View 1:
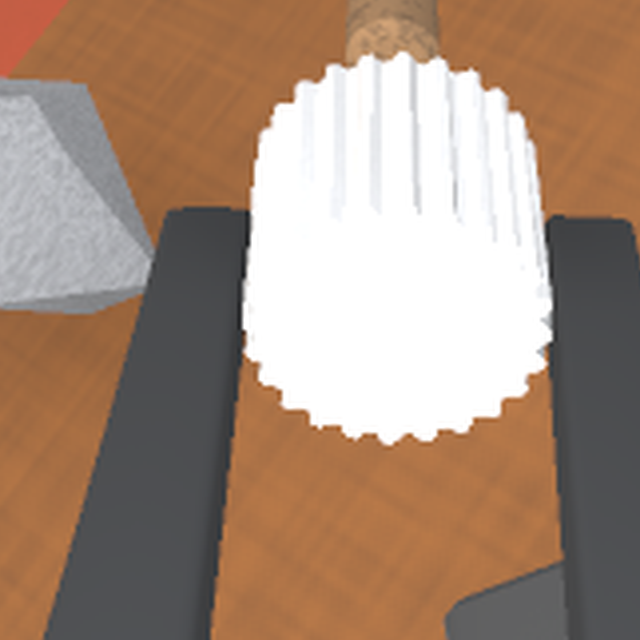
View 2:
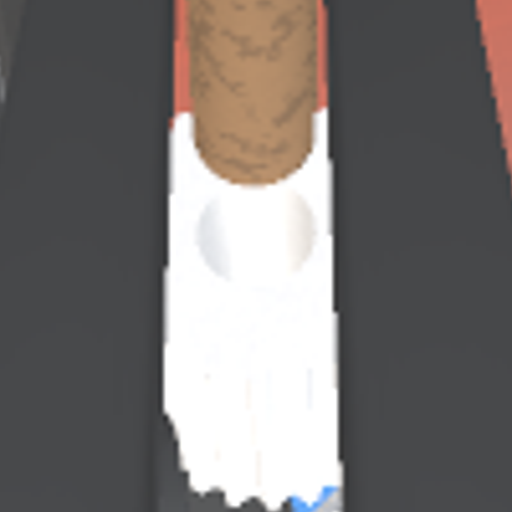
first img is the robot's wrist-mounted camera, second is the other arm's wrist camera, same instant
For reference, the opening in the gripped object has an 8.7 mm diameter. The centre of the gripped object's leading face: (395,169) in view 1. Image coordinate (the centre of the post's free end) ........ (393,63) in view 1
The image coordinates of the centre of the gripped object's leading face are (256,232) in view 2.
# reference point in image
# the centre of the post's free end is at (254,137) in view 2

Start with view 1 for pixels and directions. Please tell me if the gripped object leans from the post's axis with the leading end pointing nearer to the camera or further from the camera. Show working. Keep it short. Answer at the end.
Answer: If it were straight, the gripped object would be seen about 42° from end-on
It's seen about 37° from end-on
Its back end leans 42 - 37 = 5° nearer to the camera, so its leading end points further from the camera
=> Further

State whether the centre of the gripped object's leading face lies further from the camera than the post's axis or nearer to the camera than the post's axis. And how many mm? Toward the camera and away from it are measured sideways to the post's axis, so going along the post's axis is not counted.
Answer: 0.0 mm
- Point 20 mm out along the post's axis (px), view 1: (394,216)
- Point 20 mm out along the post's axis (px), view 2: (256,268)
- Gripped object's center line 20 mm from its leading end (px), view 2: (272,362)
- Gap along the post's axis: 14.3 mm
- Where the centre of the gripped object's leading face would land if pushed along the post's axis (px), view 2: (255,137)
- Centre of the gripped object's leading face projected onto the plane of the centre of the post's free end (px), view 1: (394,63)
